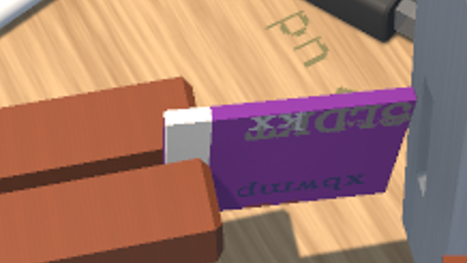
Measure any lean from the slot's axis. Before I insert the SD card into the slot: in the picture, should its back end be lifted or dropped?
Dropped
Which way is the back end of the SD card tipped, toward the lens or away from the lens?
Toward the lens
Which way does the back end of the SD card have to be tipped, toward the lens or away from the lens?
Away from the lens
